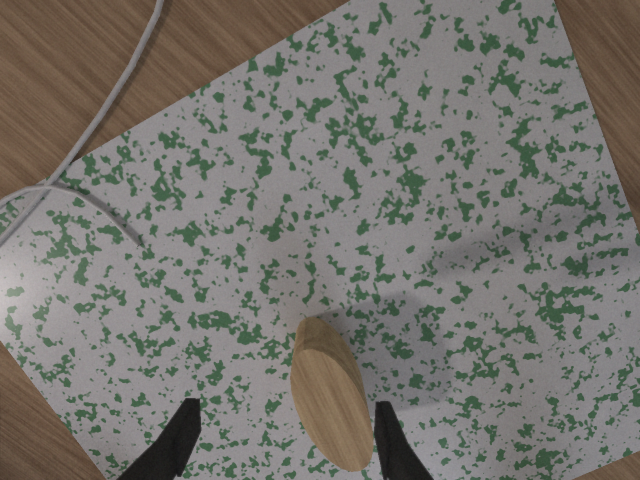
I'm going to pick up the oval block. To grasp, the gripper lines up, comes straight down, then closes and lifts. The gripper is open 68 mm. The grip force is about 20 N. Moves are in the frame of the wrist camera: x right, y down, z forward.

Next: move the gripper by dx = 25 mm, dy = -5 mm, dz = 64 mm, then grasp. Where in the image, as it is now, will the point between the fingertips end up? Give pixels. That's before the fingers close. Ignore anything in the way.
(342, 353)

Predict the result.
It's held firmly, and lifts cleanly.

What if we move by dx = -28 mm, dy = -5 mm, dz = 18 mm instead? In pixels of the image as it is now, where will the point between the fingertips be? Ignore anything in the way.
(228, 386)

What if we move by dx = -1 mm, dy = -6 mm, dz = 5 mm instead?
(287, 396)

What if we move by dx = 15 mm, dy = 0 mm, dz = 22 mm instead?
(326, 392)

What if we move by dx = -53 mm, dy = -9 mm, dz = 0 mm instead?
(151, 393)

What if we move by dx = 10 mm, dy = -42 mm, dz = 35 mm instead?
(314, 295)

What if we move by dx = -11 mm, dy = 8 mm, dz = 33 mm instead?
(271, 399)

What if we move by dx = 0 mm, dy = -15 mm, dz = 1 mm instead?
(288, 375)

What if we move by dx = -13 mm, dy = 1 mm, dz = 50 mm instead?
(270, 373)
